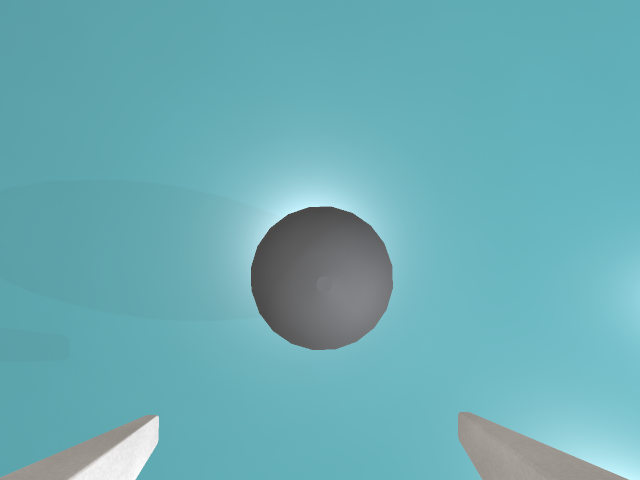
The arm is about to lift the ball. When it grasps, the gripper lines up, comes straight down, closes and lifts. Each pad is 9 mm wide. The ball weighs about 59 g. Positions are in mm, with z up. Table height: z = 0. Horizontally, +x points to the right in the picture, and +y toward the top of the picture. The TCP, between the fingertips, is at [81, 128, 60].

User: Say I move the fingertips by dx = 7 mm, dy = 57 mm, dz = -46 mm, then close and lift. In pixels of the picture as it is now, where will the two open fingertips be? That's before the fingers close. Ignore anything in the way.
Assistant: [219, 247] and [431, 247]

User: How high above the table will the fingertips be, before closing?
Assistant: 14 mm

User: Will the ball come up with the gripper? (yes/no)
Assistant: yes

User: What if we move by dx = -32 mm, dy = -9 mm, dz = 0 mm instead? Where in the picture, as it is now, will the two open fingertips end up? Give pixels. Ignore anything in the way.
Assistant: [56, 458] and [359, 454]

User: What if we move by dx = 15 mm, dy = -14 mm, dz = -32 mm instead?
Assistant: [228, 422] and [462, 419]

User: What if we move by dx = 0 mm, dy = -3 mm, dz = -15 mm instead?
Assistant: [176, 414] and [441, 412]

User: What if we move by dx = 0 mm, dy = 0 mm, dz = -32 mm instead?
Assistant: [192, 387] and [425, 386]
